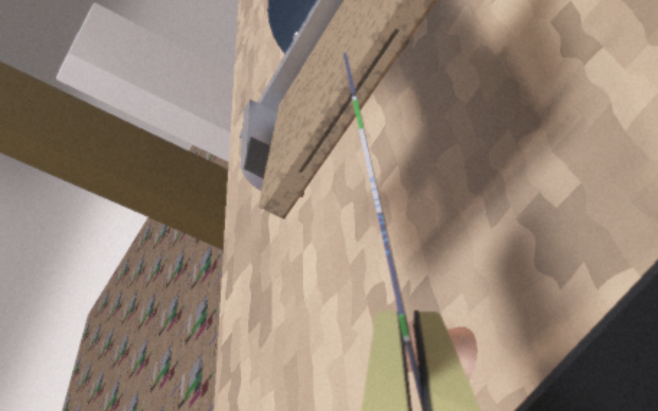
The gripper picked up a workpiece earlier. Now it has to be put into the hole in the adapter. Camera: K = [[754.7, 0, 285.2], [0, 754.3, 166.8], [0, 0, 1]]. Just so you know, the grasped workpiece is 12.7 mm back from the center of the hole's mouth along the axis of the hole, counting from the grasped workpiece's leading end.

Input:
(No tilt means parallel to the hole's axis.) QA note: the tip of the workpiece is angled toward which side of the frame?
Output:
Left

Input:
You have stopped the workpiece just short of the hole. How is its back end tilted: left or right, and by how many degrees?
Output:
Right, 8°

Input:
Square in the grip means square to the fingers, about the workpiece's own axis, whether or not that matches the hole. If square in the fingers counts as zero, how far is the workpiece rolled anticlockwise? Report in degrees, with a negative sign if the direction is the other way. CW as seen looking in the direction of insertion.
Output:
11

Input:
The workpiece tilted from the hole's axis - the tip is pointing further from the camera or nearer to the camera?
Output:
Nearer

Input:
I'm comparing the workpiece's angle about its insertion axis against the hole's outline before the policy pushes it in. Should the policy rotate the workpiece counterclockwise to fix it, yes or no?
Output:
No.

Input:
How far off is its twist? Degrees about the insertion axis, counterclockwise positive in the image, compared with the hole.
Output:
+42

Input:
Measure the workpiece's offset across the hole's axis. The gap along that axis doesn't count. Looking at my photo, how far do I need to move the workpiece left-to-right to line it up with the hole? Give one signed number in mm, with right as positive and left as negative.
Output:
-5.4 mm

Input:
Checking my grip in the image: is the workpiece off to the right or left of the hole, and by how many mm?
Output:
Right, 5.4 mm

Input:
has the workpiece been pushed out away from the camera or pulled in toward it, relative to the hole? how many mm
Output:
pushed out away from the camera, 2.2 mm

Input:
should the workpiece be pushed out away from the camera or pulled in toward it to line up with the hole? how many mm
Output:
pulled in toward the camera, 2.2 mm
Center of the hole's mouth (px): [345, 106]
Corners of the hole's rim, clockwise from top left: [393, 31], [397, 34], [303, 171], [300, 169]
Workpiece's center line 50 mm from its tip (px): [393, 268]
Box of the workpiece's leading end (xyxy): [343, 56, 381, 205]
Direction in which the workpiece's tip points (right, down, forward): [-0.05, -0.61, 0.79]
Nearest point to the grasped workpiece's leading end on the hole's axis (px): [344, 129]
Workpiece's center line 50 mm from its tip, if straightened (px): [362, 256]
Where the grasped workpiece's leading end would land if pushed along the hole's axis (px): [364, 113]
